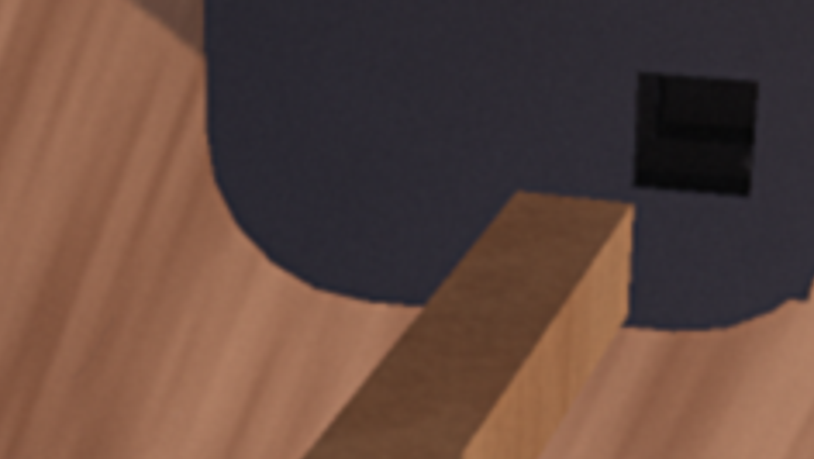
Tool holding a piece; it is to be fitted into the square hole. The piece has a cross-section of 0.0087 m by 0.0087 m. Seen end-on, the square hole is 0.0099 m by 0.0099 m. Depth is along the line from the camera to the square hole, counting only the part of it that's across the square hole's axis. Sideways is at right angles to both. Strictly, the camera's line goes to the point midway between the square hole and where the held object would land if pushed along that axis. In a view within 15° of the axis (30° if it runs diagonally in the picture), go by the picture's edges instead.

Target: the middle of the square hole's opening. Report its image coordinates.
(693, 135)

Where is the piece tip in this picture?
(572, 253)

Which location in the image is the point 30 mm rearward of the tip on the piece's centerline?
(467, 402)

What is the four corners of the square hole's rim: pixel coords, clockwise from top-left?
(638, 73), (757, 82), (748, 197), (631, 187)

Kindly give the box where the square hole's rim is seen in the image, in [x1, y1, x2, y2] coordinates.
[631, 73, 757, 197]

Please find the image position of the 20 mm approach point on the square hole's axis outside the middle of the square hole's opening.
(660, 211)

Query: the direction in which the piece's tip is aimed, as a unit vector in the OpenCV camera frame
[0.29, -0.41, 0.86]

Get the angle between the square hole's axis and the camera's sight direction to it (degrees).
18°

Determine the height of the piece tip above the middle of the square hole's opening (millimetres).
32 mm

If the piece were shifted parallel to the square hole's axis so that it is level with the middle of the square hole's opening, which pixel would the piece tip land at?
(635, 129)

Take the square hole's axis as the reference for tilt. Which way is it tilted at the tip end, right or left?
right

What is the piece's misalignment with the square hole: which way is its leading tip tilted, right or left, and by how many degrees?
Right, 3 degrees

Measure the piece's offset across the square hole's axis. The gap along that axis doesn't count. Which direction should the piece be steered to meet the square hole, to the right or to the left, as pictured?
It should be steered to the right.

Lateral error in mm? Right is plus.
-5 mm
